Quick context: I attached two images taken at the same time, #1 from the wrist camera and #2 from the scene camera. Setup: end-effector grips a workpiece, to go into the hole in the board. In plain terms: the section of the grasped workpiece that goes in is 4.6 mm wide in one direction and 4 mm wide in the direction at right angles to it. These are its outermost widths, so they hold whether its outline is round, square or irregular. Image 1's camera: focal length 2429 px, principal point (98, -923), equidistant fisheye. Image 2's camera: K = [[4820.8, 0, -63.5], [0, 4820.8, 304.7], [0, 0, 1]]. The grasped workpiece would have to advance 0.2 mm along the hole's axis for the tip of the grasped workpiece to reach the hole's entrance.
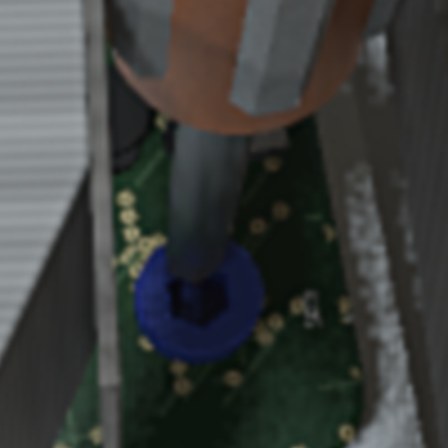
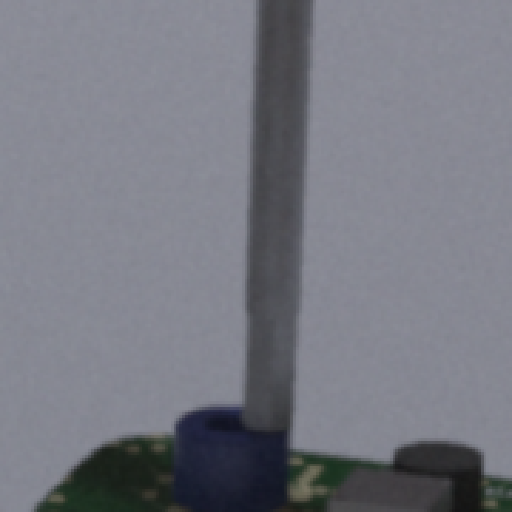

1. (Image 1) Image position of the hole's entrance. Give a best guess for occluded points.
(199, 293)
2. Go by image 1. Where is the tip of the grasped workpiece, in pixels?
(193, 256)
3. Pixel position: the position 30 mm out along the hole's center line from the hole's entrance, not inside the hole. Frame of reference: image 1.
(215, 231)
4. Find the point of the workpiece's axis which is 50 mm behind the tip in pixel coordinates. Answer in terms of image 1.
(218, 115)
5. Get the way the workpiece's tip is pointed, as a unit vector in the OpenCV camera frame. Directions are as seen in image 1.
[0.01, 0.61, 0.80]
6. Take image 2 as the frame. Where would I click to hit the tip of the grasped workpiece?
(267, 425)
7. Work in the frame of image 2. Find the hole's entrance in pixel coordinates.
(232, 422)
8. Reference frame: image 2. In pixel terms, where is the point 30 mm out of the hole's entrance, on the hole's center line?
(241, 72)
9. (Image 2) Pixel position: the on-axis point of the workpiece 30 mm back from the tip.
(281, 74)
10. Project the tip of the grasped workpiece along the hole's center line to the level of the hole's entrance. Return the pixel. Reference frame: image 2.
(267, 427)
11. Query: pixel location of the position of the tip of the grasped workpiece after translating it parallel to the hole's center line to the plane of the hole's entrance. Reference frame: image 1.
(193, 256)
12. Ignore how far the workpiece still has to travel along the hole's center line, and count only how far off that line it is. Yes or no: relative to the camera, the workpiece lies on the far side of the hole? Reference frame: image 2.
No
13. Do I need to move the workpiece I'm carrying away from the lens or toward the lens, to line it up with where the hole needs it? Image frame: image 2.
I need to move it away from the lens.
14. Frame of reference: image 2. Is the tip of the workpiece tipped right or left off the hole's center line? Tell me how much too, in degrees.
left, 0.8°
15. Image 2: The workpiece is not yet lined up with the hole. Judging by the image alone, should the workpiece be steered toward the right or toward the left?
Toward the left
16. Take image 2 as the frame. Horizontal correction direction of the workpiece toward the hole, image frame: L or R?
L
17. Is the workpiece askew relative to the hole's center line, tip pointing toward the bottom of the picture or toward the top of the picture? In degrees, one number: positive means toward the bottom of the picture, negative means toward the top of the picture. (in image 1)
+0.8
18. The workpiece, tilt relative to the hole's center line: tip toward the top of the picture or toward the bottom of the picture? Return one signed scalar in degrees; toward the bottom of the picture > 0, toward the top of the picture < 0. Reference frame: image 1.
+0.8
